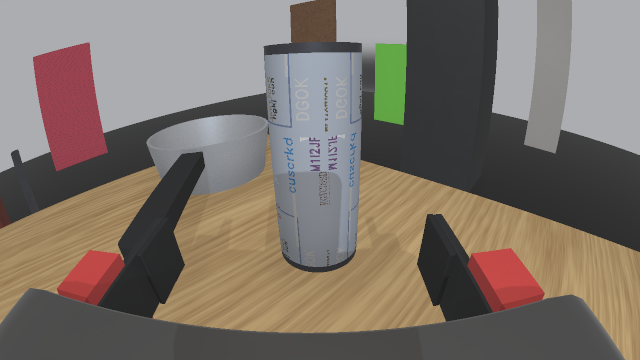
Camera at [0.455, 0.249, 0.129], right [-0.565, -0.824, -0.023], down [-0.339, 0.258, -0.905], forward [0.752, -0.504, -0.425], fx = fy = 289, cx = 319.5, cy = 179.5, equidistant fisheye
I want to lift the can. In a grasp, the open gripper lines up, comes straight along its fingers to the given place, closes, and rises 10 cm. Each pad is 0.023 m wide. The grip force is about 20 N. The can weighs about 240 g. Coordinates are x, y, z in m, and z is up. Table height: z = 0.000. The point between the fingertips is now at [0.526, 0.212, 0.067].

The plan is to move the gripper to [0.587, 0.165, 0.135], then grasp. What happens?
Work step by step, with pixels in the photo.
Open fingertips: [225, 47] and [393, 42]
Their height above the table: 0.135 m
Way in: clear.
The fingers overlap it by 0.020 m from their tips.
Width at the pads: 0.050 m
Once gripped, the pads press on it about 20° from head-on.
Weight: about 240 g
Center of mass: [316, 158]
The pads can hold that.
Answer: It's held firmly, and lifts cleanly.
